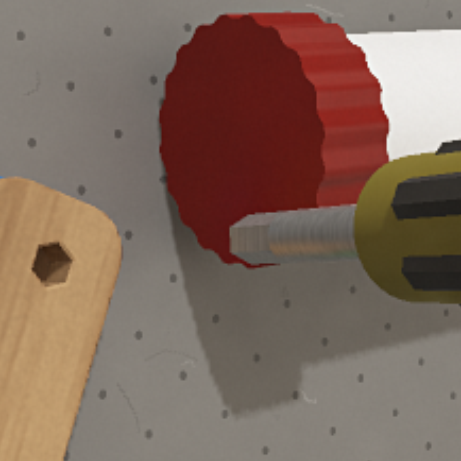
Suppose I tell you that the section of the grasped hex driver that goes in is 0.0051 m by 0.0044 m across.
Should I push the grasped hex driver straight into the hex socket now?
No. Swing the grasped hex driver's back end 10° to the far side, pivoting on its leading end. Turn it 21° clockwise, as seen from its back end. Shift the grasped hex driver 1.8 mm toward the bottom of the picture. Then slide it straight in.
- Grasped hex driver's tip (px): [248, 239]
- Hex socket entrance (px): [53, 265]
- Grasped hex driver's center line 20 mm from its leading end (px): [340, 233]
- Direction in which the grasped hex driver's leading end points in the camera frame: [-0.41, 0.03, 0.91]
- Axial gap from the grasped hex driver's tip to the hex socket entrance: 44.4 mm
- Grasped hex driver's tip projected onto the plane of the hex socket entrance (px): [52, 251]
